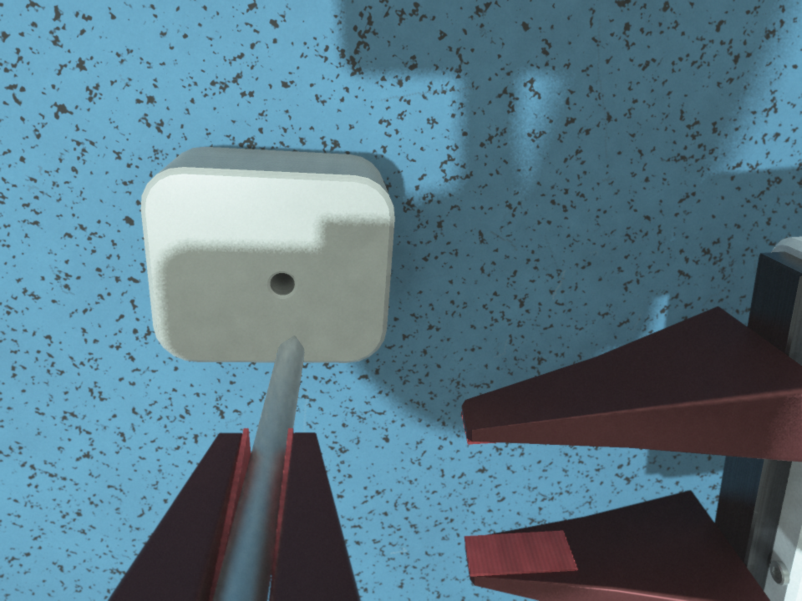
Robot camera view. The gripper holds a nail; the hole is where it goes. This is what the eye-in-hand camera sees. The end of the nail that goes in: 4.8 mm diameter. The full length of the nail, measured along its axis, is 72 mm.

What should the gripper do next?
Swing the nail's back end 2.5 deg to the right and 5.3 deg further from the camera, pivoting on its tip. Move the nail 3.9 mm to the left and 2.0 mm further from the camera. Then push it straight in.
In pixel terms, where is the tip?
[294, 337]
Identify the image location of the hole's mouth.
[282, 285]
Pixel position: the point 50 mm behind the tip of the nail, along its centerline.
[260, 501]
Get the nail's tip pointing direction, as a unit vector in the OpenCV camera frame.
[-0.09, -0.32, 0.94]
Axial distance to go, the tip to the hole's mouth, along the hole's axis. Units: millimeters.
29.8 mm
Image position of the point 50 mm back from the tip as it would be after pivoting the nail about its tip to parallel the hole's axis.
[275, 534]
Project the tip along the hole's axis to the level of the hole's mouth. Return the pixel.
[299, 279]
